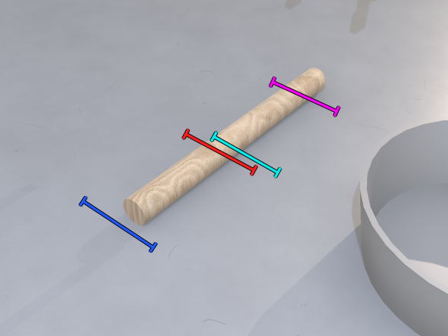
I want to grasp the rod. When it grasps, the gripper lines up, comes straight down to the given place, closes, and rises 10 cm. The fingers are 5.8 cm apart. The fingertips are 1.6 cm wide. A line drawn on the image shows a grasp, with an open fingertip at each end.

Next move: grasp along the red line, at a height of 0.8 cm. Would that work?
Yes.
